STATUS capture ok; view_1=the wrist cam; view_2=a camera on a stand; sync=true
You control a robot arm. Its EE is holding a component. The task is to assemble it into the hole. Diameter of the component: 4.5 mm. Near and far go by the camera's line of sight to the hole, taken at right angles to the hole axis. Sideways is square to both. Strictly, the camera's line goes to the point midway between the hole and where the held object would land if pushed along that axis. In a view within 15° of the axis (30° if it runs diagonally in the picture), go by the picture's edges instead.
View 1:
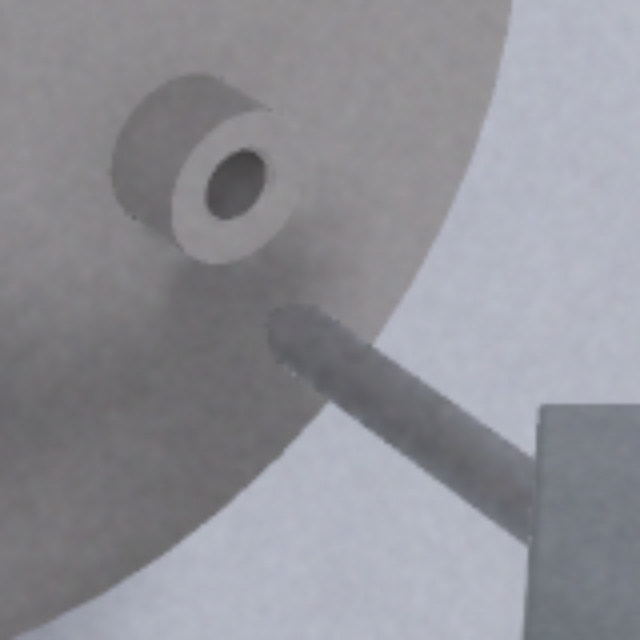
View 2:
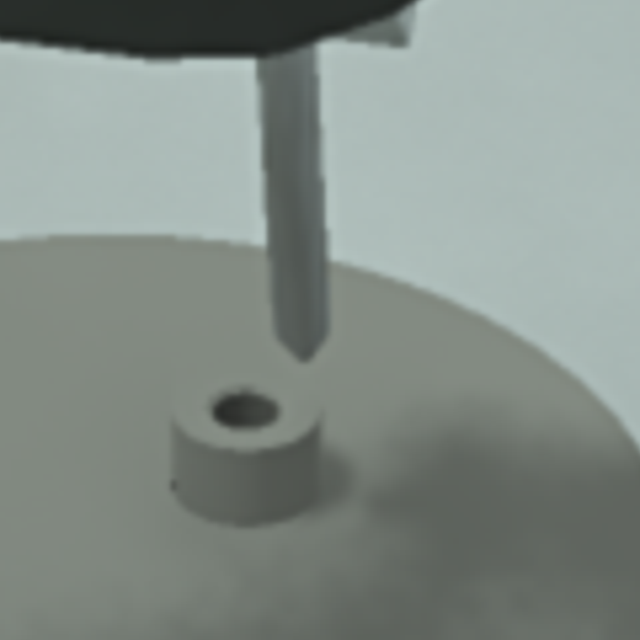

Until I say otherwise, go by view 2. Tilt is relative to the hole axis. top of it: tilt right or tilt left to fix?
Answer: right

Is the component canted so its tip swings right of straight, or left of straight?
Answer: Right

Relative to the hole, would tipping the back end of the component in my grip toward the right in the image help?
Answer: Yes

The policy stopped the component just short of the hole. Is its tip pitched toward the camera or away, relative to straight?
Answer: Its tip is pitched away from the camera.

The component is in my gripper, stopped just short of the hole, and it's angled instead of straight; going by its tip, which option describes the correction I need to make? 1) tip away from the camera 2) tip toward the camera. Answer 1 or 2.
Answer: 2

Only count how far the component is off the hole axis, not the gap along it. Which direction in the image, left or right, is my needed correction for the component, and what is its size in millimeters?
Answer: Left, 4.4 mm

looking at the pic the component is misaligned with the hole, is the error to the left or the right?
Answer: to the right

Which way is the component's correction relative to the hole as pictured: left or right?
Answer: Left

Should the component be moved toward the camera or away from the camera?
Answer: away from the camera

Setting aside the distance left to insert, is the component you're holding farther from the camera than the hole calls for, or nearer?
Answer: Nearer

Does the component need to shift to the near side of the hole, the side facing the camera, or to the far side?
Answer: far
